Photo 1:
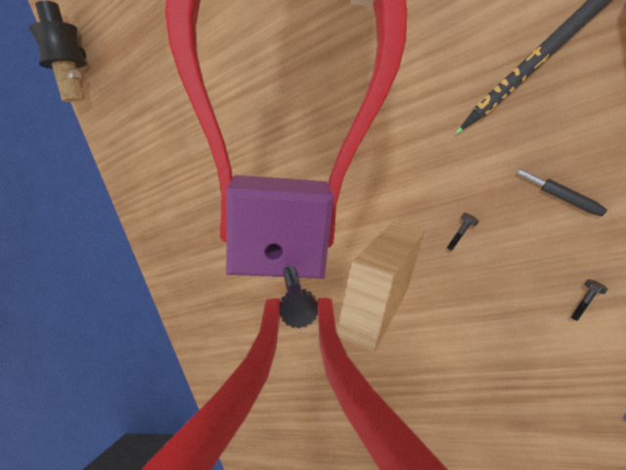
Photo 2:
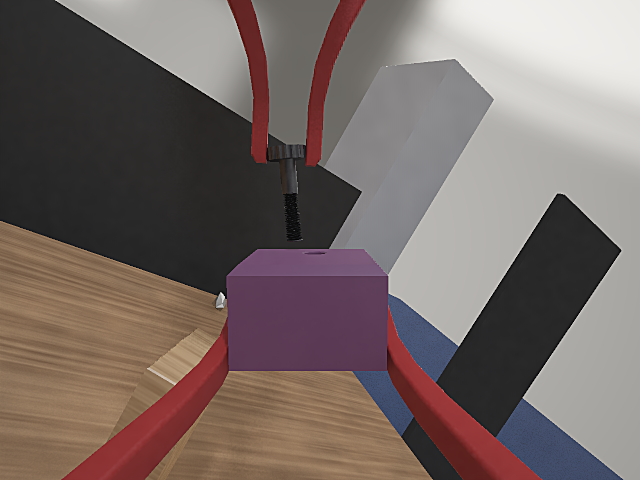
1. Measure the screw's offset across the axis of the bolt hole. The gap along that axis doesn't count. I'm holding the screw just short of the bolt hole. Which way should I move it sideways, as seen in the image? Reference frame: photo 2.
Right.

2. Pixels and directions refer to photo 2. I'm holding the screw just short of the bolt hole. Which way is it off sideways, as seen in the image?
Left.

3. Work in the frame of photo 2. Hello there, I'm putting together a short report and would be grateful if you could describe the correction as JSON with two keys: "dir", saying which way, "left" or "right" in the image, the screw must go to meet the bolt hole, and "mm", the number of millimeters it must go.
{"dir": "right", "mm": 5.9}

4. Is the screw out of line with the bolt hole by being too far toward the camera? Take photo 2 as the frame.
No

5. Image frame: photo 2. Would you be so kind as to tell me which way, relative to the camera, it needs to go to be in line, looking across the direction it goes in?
Toward the camera

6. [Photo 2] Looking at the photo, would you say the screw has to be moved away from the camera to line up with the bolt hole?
No

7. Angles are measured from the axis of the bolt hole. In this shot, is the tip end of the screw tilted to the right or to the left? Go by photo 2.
It's tilted to the right.

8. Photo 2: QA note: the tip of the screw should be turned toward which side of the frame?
Left

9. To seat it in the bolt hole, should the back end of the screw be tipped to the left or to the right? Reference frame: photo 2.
right
